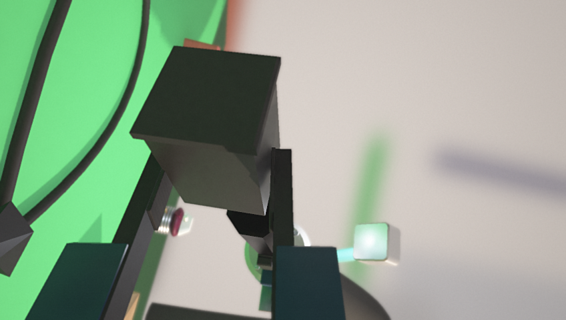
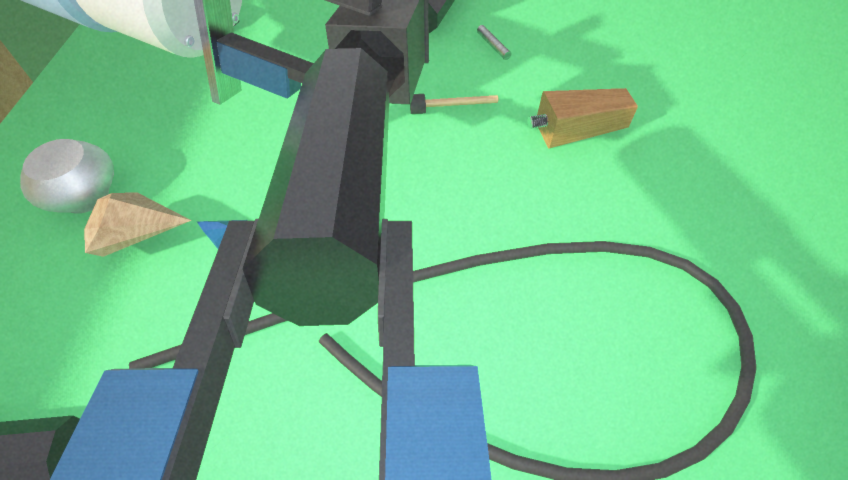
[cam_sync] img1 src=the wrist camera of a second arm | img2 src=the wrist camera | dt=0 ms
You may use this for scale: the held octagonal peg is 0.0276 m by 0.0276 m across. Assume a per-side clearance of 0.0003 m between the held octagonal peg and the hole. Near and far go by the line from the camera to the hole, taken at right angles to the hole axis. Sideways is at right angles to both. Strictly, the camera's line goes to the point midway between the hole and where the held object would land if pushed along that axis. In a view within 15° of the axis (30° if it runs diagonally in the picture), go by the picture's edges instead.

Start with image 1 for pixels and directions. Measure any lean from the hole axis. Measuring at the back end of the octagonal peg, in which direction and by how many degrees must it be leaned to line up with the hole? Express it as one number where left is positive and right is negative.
+4.2°
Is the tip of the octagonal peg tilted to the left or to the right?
The tip is tilted to the left.
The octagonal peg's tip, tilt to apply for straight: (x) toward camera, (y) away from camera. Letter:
y
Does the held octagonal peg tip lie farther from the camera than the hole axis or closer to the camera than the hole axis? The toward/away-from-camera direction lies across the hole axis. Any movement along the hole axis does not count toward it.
Closer
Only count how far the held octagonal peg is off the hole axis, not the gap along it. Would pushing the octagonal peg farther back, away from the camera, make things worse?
No
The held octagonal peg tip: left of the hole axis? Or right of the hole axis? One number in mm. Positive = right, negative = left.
5.5
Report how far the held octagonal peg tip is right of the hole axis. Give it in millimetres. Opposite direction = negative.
5.5
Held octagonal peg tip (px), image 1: (256, 207)
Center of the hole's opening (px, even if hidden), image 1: (234, 173)
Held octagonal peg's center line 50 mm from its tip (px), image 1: (266, 227)
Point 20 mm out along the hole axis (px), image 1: (241, 195)
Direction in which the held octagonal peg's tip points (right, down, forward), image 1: [-0.05, -0.37, -0.93]
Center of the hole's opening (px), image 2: (369, 66)
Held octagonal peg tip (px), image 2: (348, 88)
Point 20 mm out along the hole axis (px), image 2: (357, 89)
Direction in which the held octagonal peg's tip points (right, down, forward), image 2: [-0.03, -0.68, 0.73]
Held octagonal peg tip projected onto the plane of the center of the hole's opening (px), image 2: (368, 51)
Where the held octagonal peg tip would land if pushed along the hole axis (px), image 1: (249, 175)
